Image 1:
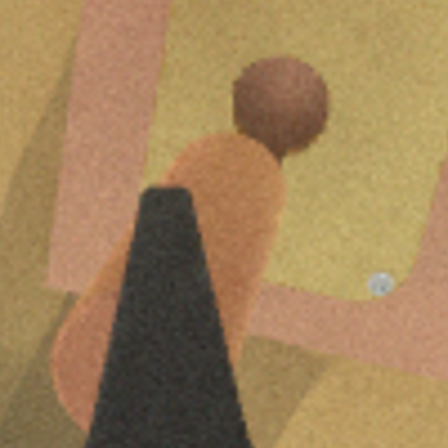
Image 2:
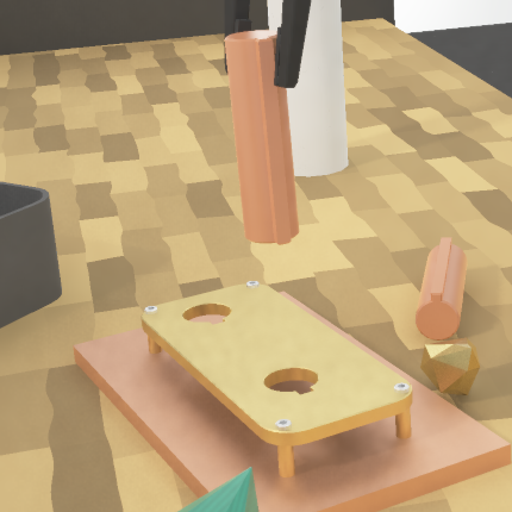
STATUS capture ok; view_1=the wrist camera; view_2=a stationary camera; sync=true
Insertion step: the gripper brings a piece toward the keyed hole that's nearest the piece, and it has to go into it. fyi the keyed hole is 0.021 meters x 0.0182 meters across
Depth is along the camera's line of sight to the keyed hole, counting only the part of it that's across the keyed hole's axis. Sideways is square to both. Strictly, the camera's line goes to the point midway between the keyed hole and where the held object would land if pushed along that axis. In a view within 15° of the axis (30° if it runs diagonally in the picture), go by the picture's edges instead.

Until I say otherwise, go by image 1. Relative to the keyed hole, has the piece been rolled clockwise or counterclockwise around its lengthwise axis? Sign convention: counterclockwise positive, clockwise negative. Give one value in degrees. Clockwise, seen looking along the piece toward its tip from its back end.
-6

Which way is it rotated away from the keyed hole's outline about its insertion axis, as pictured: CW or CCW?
CW

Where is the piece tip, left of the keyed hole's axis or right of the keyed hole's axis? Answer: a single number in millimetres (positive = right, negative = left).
-2.5

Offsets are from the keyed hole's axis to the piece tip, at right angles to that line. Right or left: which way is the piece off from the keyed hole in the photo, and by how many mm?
Left, 2.5 mm

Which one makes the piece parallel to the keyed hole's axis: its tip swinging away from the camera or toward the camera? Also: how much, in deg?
Toward, 2°

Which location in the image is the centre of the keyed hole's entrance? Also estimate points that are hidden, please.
(279, 107)

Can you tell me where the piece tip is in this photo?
(226, 191)

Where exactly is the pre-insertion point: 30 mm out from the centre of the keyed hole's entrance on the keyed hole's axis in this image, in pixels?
(260, 155)

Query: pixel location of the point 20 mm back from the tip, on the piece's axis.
(205, 234)

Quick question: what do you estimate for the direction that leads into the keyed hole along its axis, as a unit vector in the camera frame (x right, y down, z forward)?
[0.16, -0.44, 0.88]

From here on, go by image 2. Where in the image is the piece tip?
(272, 235)

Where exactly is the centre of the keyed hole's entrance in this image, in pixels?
(291, 379)

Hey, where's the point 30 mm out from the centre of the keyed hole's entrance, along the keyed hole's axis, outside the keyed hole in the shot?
(284, 295)

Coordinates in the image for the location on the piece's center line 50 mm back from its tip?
(257, 81)

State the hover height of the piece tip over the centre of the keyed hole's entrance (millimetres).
51.1 mm

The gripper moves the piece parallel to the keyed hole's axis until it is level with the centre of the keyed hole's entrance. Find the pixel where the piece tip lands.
(283, 380)

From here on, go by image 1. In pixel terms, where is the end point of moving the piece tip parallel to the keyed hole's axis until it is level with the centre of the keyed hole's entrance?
(266, 102)
